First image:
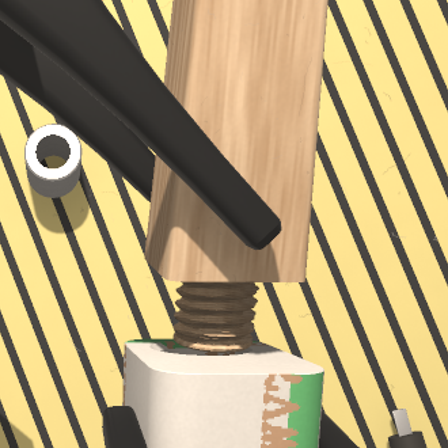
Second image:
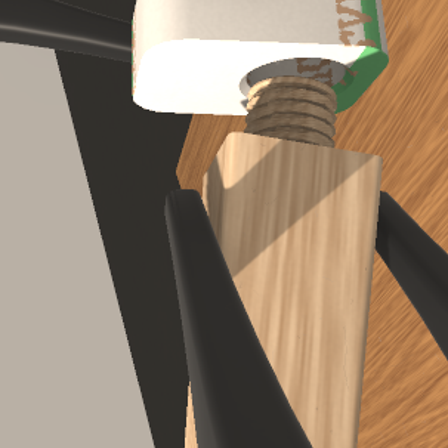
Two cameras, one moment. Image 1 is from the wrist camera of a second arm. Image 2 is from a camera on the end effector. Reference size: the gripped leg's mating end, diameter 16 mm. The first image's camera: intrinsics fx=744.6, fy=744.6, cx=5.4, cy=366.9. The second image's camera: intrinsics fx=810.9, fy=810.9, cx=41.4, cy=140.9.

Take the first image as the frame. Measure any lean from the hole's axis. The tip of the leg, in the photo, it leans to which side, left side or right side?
left
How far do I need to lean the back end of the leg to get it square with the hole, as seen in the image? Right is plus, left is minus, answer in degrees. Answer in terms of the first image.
-3°
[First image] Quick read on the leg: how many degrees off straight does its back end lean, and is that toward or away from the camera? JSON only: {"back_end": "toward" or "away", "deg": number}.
{"back_end": "toward", "deg": 8}
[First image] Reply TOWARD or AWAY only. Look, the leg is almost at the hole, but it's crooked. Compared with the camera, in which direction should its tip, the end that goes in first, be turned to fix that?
TOWARD
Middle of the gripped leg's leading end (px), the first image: (211, 342)
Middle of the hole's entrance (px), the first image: (200, 347)
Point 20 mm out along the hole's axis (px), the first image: (204, 247)
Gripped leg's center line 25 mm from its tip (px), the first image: (224, 216)
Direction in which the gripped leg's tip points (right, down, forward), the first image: [-0.01, 0.95, 0.31]
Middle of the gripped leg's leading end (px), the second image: (292, 94)
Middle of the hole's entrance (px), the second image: (295, 83)
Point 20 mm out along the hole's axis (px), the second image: (304, 187)
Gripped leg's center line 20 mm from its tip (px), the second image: (284, 196)
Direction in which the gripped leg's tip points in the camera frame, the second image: [0.18, -0.92, 0.36]
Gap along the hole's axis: 1.2 mm
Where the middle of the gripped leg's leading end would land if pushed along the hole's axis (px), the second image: (291, 88)
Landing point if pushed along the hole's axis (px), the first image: (211, 347)
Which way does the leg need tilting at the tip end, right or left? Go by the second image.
Left
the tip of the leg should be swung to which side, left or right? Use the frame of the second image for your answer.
left
